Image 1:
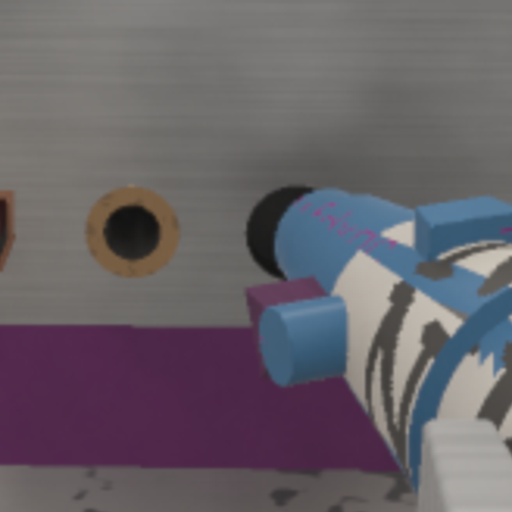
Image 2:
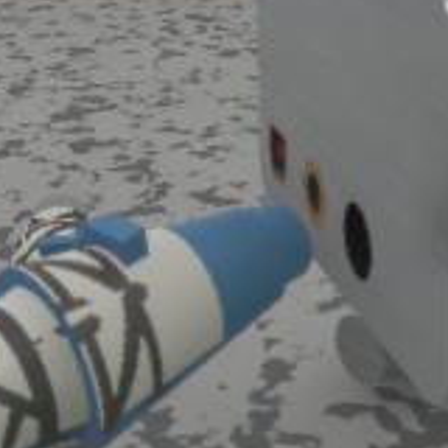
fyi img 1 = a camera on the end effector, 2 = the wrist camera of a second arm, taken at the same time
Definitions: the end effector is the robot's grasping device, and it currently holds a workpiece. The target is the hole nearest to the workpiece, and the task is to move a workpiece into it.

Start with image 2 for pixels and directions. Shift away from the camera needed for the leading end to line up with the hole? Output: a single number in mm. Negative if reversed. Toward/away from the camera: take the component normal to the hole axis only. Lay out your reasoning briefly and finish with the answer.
Image 2: leading end at (287, 237), hole at (357, 241)
Image 1: leading end at (319, 236), hole at (295, 234)
Let g be the gap along the axis, d the offset away from image 2's camera, and s the offset downward in image 2
s ≈ -1.8 mm
In image 2 it looks 9.7 mm out along the axis: 0.94 g + 0.33 d = 9.7
In image 1 it looks 2.5 mm across the axis (right is positive): -0.97 d + 0.24 s = 2.5
Solving: g = 11.4 mm, d = -3.0 mm
Answer: 3.0
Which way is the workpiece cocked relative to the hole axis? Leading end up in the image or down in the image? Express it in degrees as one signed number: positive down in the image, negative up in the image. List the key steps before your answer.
Leading end at (287, 237)
30 mm back along its center line: (111, 329)
If it were straight, that would be at (74, 267)
The difference has a component of 65.5 px down in the image
At about 7.97 px/mm, that's 65.5 / 7.97 = 8.2 mm
Its tail end leans asin(8.2 / 30) = 16° that way, so its leading end points up in the image
Answer: -16
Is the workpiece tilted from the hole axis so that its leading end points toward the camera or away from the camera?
Away
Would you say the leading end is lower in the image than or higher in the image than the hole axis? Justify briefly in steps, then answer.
Leading end at (287, 237), hole at (357, 241)
Gap along the axis ≈ 11.4 mm
Pushed straight in, it lands at (362, 227)
Its miss has a component of 12.8 px up in the image
Scale that way ≈ 7.16 px/mm
Offset = 12.8 / 7.16 = 1.8 mm
Answer: Higher
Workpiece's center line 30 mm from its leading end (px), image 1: (472, 357)
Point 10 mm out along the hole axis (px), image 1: (300, 258)
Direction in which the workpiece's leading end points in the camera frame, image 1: [-0.37, -0.34, 0.87]
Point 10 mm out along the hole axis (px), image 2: (292, 250)
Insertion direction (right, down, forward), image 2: [0.96, -0.06, 0.28]
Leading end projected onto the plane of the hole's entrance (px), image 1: (313, 209)
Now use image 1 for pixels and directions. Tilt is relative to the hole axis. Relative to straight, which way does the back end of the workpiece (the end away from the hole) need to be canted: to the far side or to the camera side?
Camera side
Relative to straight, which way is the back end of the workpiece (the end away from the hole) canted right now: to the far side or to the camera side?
Far side
